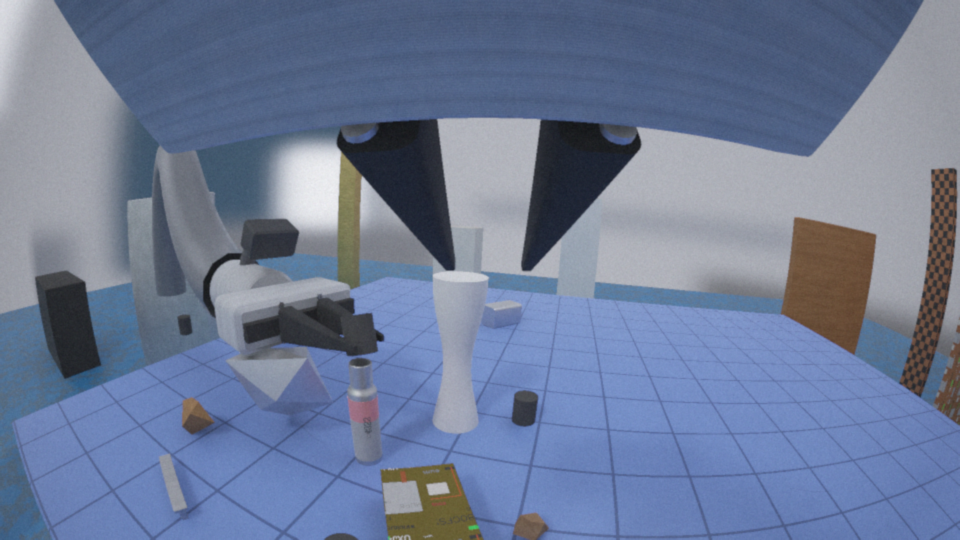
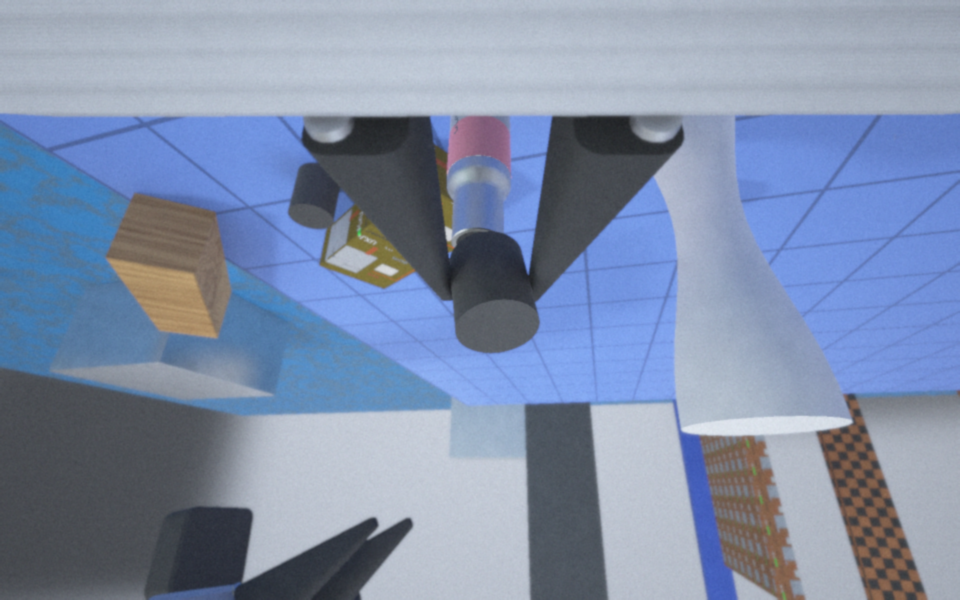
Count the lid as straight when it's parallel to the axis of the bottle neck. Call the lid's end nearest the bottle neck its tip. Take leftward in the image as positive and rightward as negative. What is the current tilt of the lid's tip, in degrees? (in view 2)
6.8°
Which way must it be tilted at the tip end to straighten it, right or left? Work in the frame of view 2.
right
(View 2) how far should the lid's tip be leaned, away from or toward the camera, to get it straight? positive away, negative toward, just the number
-17.9°
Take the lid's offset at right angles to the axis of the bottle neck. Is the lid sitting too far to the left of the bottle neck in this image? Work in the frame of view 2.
No
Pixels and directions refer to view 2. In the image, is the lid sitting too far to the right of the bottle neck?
Yes
